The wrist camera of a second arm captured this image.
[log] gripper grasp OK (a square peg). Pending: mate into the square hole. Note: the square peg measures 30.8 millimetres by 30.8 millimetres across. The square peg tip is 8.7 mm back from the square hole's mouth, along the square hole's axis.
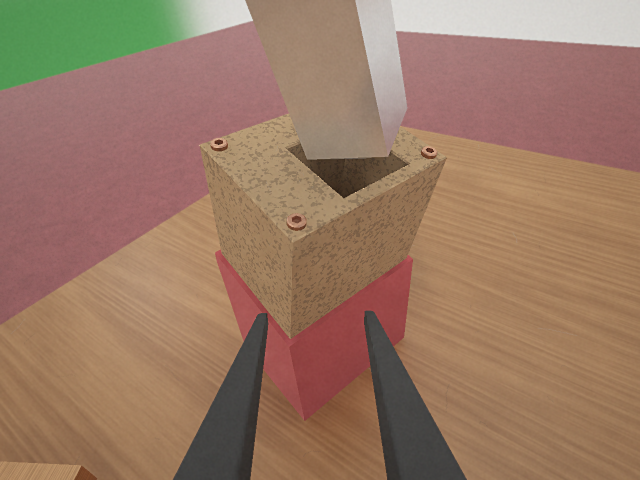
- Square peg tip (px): [358, 136]
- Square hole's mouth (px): [347, 155]
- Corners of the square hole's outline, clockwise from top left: [286, 147], [350, 121], [408, 163], [343, 196]
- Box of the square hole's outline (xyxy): [286, 121, 408, 196]
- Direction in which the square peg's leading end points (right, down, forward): [0.28, 0.68, 0.68]
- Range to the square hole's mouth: 15.1 cm
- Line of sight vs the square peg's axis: 60 degrees
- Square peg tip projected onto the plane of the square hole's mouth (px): [355, 154]
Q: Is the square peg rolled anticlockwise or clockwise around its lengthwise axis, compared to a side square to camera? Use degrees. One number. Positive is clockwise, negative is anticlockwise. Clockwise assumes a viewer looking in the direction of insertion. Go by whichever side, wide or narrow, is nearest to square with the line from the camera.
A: 25
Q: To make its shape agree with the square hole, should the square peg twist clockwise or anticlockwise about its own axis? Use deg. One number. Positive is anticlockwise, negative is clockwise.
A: -30
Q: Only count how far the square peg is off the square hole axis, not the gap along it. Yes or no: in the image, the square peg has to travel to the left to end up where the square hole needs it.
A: Yes
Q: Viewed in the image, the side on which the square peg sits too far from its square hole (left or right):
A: Right
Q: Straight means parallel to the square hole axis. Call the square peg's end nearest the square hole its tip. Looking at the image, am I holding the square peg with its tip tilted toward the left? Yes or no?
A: No
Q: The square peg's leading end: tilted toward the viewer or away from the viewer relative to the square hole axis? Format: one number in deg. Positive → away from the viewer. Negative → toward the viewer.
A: -1
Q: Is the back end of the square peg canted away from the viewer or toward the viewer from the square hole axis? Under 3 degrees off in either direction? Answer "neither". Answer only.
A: neither
